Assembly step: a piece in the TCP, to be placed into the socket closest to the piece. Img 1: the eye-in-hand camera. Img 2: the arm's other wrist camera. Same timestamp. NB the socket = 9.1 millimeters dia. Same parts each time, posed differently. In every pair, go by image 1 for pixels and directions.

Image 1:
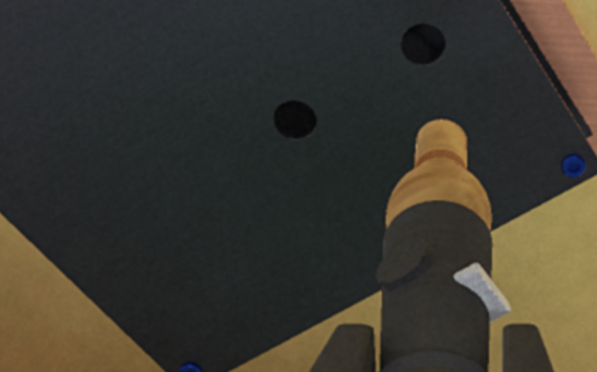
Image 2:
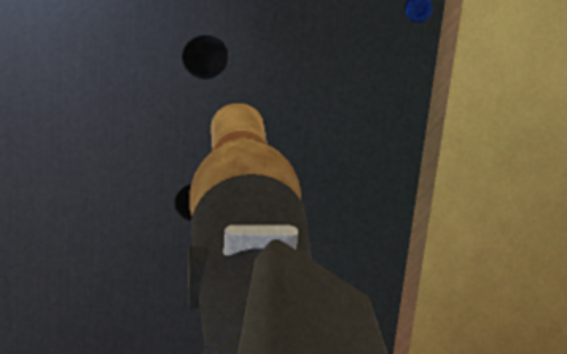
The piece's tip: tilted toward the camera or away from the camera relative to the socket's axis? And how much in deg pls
toward, 1°
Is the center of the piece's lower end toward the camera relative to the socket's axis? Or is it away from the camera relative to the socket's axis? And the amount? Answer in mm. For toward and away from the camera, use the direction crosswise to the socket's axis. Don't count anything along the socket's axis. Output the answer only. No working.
away, 3 mm
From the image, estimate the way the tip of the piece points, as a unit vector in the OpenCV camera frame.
[-0.04, -0.47, 0.88]

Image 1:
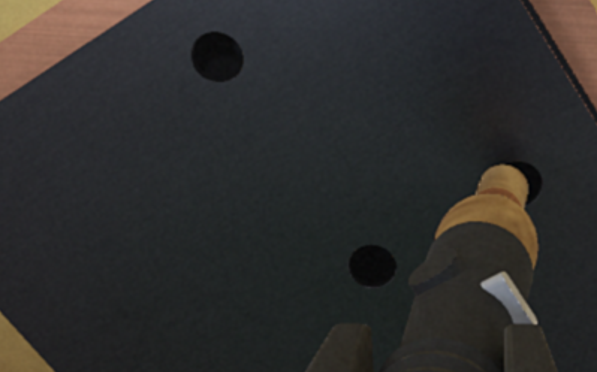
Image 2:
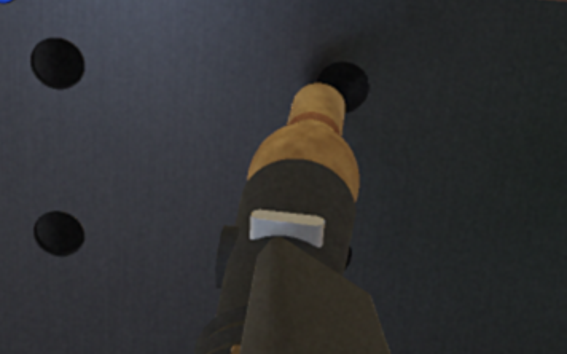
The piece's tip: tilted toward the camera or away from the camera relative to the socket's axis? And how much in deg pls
0°
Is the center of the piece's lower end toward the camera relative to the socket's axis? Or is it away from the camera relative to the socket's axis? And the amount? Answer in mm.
toward, 3 mm
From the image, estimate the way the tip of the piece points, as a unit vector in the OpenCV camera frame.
[0.12, -0.32, 0.94]

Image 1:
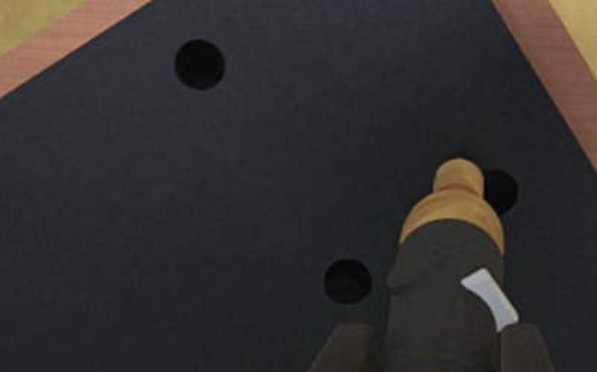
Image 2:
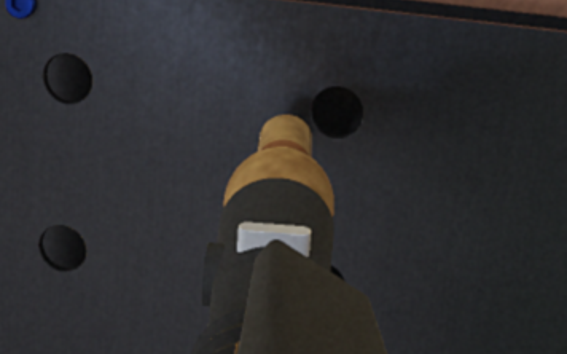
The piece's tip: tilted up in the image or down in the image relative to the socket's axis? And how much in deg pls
up, 10°
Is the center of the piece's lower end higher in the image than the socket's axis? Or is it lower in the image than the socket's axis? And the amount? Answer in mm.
higher, 5 mm
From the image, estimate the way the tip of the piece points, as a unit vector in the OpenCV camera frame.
[0.00, -0.34, 0.94]

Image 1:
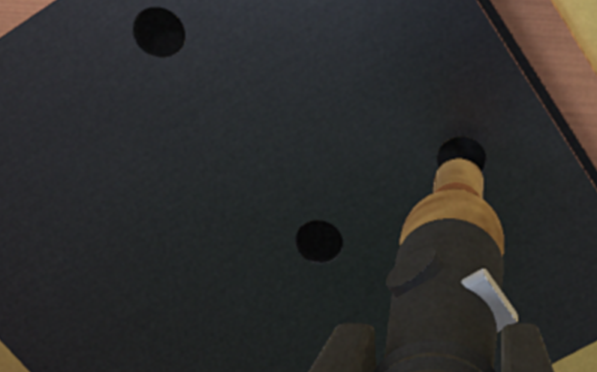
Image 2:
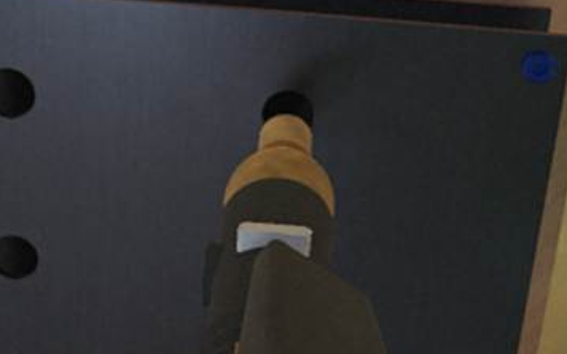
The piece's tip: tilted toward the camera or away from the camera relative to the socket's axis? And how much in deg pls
0°
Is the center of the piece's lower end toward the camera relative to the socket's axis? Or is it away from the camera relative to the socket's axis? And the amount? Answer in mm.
0 mm
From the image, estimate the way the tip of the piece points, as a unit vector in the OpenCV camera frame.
[0.00, -0.34, 0.94]
